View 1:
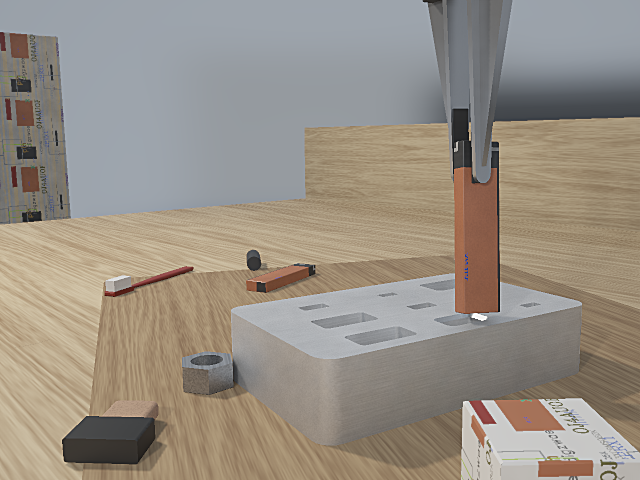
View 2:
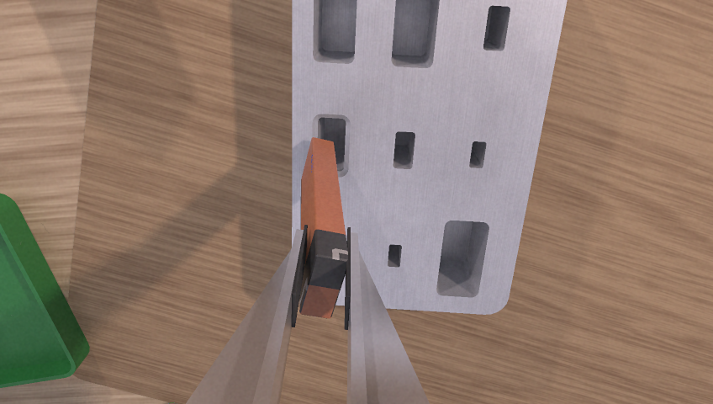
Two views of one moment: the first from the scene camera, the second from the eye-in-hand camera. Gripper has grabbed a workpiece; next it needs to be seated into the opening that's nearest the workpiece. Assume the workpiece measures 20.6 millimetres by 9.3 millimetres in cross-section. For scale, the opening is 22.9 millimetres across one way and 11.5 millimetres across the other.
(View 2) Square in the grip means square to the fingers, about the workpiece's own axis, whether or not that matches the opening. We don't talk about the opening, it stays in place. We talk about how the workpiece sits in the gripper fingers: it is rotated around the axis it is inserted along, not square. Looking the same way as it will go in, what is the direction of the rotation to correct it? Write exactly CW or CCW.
CCW
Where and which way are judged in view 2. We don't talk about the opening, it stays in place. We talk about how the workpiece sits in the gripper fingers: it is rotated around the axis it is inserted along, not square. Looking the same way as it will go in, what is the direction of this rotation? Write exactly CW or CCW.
CW
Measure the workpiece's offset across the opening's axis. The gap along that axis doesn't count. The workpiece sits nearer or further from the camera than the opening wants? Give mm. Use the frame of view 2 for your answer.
Further, 6.9 mm.
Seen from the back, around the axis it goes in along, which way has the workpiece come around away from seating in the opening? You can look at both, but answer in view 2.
Clockwise
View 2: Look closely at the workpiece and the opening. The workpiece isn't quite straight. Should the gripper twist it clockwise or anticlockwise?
anticlockwise
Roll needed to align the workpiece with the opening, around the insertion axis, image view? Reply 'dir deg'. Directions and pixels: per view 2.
ccw 12
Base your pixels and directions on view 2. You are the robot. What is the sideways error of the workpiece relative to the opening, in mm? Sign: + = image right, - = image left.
-3.6 mm
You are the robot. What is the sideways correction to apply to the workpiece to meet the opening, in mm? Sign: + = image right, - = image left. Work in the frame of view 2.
+3.6 mm
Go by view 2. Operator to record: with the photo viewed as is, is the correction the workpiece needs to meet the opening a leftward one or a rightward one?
Rightward
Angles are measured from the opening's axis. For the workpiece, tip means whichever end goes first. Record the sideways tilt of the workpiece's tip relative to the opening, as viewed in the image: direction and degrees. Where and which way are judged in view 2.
Left, 8°
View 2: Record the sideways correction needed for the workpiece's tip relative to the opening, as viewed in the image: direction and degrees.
Right, 8°
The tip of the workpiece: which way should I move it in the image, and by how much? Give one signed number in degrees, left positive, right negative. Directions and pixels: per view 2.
-8°
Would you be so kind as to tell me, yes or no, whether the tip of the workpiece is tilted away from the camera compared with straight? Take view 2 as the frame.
No
